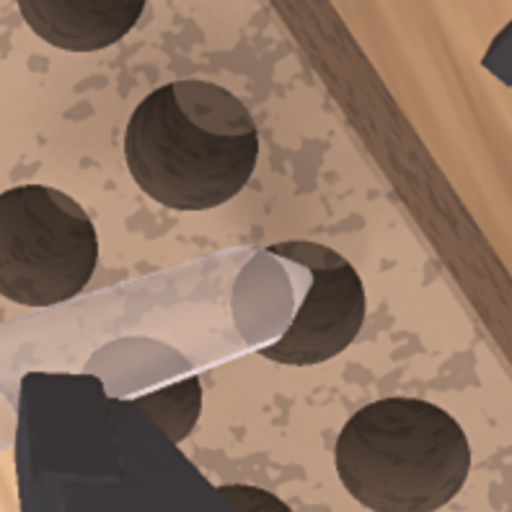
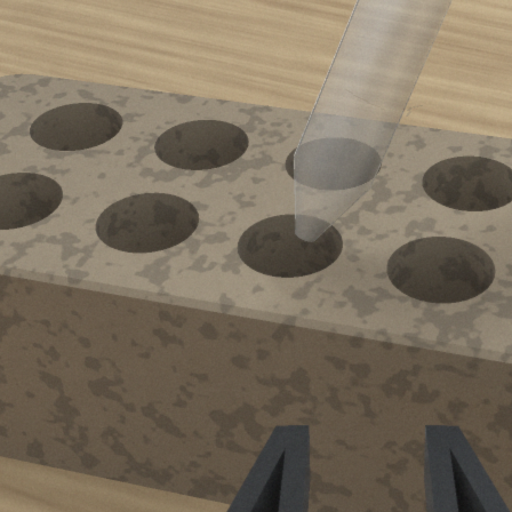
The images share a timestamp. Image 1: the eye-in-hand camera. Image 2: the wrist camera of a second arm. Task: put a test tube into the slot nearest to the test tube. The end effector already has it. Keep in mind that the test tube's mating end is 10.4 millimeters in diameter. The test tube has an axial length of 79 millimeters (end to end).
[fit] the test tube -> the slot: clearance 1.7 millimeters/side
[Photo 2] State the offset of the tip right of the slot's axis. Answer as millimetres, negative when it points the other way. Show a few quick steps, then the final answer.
Tip at [304, 236], slot at [290, 244]
Gap along the axis ≈ 3.8 mm
Pushed straight in, it lands at [306, 260]
Its miss has a component of 15.0 px right
Scale that way ≈ 7.72 px/mm
Offset = 15.0 / 7.72 = 1.9 mm
Final answer: 1.9
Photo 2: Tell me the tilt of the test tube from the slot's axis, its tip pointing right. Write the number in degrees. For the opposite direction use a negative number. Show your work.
Tip at [304, 236]
20 mm back along its center line: [365, 93]
If it were straight, that would be at [298, 98]
The difference has a component of 68.6 px right
At about 8.42 px/mm, that's 68.6 / 8.42 = 8.1 mm
Its tail end leans asin(8.1 / 20) = 24° that way, so its tip points left
Final answer: -24
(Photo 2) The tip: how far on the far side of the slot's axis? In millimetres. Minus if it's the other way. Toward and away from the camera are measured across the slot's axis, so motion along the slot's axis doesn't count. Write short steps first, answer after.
Photo 2: tip at [304, 236], slot at [290, 244]
Photo 1: tip at [301, 277], slot at [297, 303]
Let g be the gap along the axis, d the offset away from photo 2's camera, and s the offset to the right in photo 2
s ≈ 1.9 mm
In photo 2 it looks 0.9 mm out along the axis: 0.8 g + 0.6 d = 0.9
In photo 1 it looks -2.7 mm out along the axis: 0.32 g + 0.86 d - 0.39 s = -2.7
Solving: g = 3.9 mm, d = -3.7 mm
Final answer: -3.7
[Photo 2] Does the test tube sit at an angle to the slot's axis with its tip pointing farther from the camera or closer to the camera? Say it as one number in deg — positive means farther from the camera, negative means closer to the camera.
-15
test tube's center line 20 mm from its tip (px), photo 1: [184, 319]
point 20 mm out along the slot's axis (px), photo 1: [280, 368]
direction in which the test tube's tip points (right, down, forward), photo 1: [0.73, -0.24, 0.64]
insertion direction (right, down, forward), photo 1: [0.31, -0.35, 0.88]
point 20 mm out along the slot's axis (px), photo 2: [282, 112]
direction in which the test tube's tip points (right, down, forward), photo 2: [-0.38, 0.86, 0.34]
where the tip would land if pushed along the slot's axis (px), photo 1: [304, 267]
